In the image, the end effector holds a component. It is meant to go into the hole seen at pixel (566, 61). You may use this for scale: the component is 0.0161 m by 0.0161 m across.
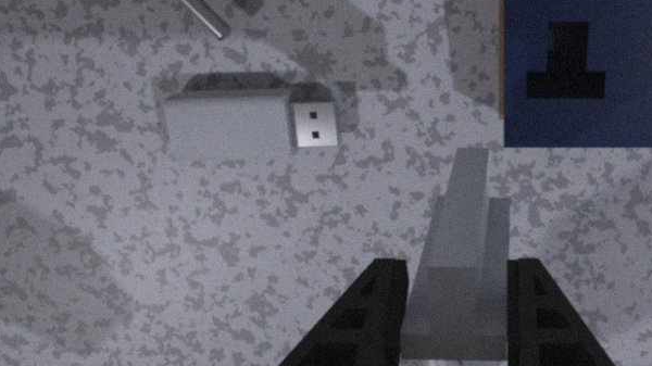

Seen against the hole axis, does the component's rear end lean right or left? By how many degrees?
0.9° left
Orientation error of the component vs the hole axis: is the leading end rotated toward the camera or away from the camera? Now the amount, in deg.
6.6° away
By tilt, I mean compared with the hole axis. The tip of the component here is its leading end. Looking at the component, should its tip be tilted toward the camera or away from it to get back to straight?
toward
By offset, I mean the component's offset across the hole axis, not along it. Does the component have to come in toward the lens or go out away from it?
in
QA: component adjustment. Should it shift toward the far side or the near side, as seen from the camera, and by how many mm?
Near side, 19.1 mm
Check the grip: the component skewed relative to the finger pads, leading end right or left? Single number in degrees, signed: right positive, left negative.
1.4
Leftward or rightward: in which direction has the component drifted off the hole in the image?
Leftward
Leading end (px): (473, 182)
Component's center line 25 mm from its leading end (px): (465, 234)
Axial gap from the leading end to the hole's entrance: 20.0 mm
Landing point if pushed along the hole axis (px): (476, 142)
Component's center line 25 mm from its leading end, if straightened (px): (469, 247)
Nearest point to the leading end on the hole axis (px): (575, 93)
